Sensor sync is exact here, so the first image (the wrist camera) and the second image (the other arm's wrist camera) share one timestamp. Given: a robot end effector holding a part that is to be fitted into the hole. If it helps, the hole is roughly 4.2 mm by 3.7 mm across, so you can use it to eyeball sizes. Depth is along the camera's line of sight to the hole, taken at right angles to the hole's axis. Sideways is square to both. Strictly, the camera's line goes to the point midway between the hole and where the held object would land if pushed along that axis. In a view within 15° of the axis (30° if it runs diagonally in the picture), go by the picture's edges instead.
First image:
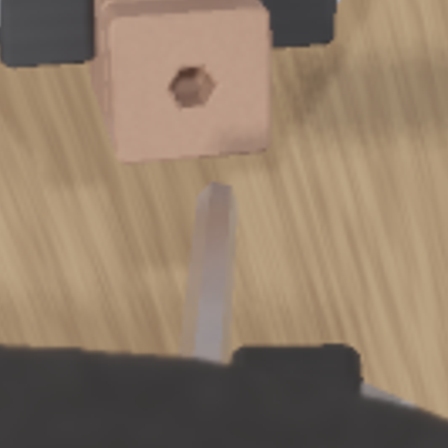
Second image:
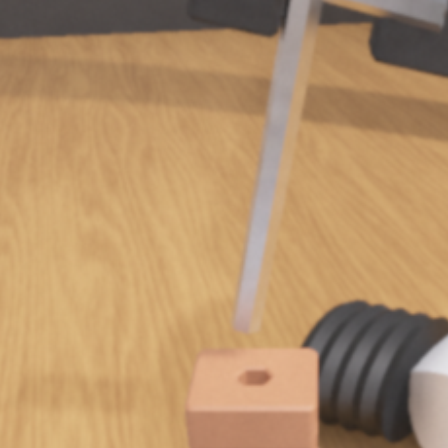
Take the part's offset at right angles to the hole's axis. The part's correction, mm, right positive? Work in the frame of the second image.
0.8 mm
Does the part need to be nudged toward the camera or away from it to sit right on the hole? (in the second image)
Toward it
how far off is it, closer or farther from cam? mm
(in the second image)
farther, 10.7 mm
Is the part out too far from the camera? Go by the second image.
Yes
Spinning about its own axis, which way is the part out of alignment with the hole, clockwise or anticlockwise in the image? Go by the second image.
It's out clockwise.
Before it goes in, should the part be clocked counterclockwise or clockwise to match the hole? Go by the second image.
counterclockwise
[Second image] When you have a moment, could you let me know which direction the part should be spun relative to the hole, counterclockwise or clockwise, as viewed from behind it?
Counterclockwise
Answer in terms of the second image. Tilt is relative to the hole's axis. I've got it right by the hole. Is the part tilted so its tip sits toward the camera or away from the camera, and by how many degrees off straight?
Tip away from the camera, 2.0°
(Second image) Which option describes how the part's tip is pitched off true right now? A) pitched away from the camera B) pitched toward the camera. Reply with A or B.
A
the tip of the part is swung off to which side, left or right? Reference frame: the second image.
left
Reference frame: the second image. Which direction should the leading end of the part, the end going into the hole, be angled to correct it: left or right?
right
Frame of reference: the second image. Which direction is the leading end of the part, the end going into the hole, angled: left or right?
left
